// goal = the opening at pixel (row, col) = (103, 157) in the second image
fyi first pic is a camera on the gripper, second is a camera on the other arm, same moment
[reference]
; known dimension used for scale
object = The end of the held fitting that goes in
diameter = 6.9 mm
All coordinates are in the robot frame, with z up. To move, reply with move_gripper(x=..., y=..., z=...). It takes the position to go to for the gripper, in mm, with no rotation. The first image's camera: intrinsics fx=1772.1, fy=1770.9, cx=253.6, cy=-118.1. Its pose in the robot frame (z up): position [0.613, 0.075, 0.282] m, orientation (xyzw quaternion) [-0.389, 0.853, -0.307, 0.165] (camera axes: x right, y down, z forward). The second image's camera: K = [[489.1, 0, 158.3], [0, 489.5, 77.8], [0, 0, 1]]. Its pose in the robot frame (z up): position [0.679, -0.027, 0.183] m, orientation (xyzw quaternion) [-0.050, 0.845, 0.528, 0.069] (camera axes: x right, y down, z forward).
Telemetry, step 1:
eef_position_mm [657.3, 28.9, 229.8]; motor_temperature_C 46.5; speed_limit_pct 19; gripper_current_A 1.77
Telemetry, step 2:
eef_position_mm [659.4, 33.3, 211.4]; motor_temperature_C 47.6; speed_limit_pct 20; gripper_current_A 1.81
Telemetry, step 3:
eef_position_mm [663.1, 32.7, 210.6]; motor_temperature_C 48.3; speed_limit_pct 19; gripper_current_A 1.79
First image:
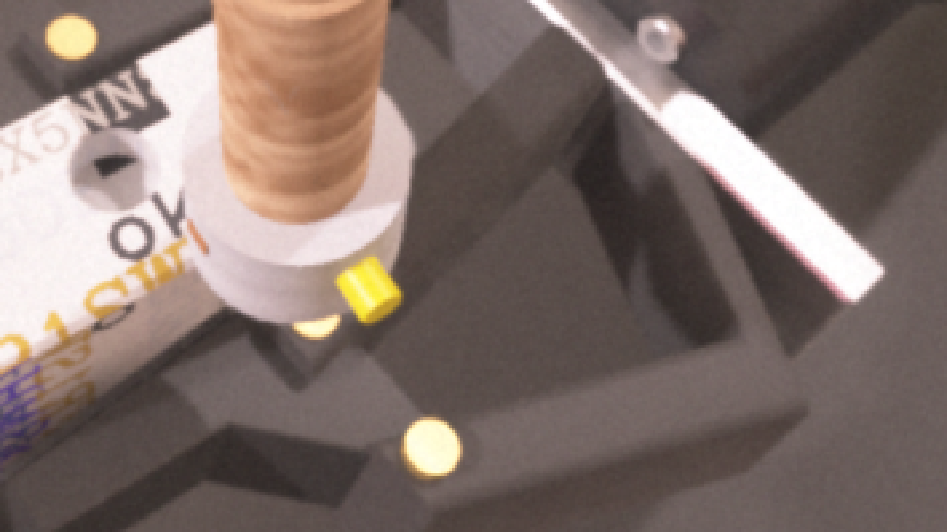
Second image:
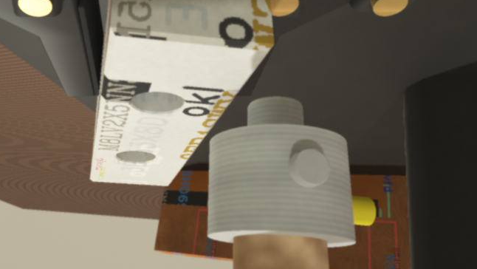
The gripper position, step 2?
[659.4, 33.3, 211.4]
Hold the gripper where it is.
move_gripper(x=663.1, y=32.7, z=210.6)
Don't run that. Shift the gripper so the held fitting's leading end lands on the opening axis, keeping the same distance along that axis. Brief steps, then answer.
Now at [663.1, 32.7, 210.6]
Move by [15.1, 6.2, 2.2]
x: 663.1 + 15.1 = 678.2
y: 32.7 + 6.2 = 38.9
z: 210.6 + 2.2 = 212.8
Final answer: move_gripper(x=678.2, y=38.9, z=212.8)
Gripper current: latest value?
1.79 A
